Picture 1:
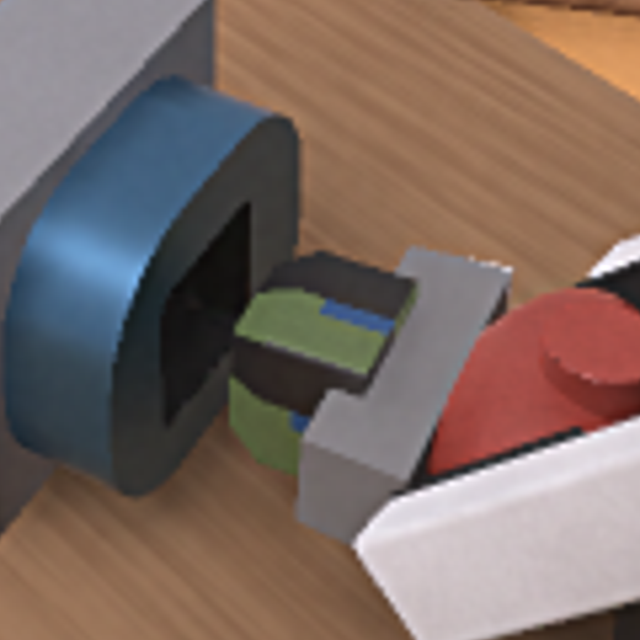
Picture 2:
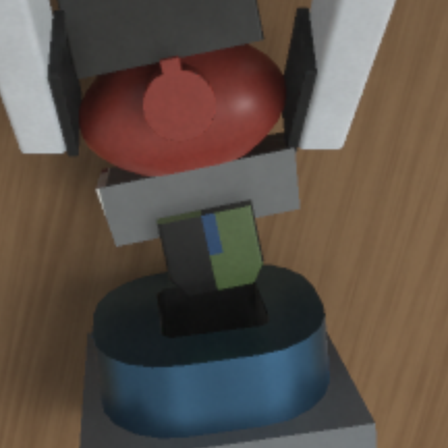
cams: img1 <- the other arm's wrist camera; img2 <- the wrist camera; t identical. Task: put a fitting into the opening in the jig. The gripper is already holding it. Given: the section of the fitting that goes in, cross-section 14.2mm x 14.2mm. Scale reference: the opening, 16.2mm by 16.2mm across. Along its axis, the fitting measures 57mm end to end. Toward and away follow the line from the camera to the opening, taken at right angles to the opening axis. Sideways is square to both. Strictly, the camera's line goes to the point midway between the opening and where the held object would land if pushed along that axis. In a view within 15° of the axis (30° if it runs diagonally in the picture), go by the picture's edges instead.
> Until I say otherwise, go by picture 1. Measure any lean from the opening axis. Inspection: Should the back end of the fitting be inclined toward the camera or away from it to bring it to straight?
The back end should be inclined 4.5° toward the camera.

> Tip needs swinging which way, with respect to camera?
Away from the camera.

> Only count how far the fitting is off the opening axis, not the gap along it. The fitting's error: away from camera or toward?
Toward the camera.

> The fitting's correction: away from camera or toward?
Away from the camera.

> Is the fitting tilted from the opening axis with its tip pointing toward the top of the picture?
No

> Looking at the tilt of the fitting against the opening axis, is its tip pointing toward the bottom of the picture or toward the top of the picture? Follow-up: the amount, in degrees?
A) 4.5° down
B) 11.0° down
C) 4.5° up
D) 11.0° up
A
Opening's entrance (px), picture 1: (206, 314)
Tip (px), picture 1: (252, 343)
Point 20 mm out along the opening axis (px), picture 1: (407, 400)
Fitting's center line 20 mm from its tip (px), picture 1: (469, 415)
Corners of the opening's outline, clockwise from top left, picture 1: (250, 195), (248, 325), (162, 435), (162, 303)
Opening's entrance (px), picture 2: (210, 306)
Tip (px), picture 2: (219, 273)
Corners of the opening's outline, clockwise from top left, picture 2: (157, 290), (252, 277), (270, 323), (163, 338)
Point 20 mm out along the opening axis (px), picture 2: (199, 186)
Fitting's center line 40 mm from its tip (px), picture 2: (165, 24)
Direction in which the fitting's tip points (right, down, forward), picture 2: [0.20, 0.96, 0.20]
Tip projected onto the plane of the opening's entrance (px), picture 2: (222, 307)
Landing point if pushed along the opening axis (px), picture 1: (197, 319)

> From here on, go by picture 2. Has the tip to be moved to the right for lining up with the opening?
No

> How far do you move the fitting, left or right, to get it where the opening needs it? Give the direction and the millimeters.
1.8 mm left
